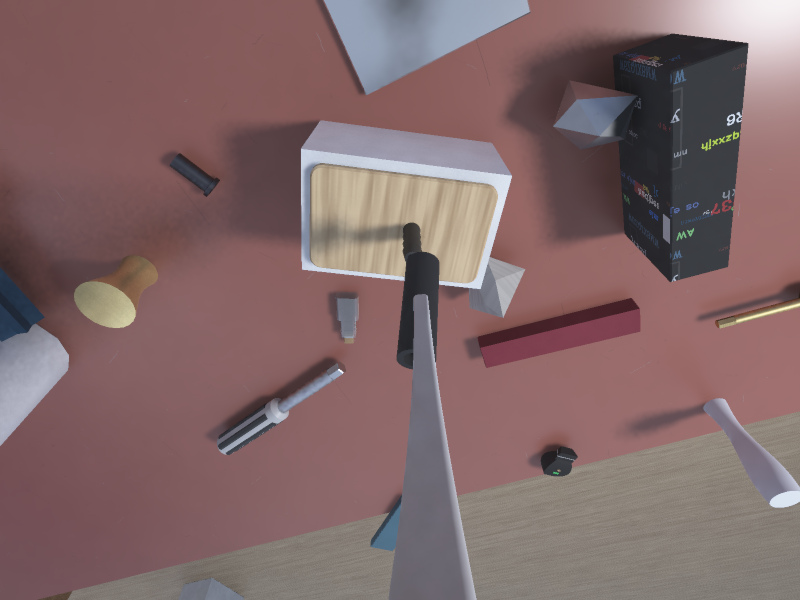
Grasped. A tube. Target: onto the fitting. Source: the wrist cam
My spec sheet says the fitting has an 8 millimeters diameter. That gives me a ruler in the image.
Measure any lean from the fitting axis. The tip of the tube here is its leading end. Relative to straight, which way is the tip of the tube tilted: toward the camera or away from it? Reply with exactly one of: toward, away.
toward

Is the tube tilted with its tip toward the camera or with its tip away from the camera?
It's tilted 16° with its tip toward the camera.

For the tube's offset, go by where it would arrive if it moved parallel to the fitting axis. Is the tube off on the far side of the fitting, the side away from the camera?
No

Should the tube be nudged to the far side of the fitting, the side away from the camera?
Yes

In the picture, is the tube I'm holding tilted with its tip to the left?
No

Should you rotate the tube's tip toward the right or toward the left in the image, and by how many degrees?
Toward the left, 5°

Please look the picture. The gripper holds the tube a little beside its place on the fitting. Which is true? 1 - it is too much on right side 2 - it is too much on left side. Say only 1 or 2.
1

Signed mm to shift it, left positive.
3.9 mm
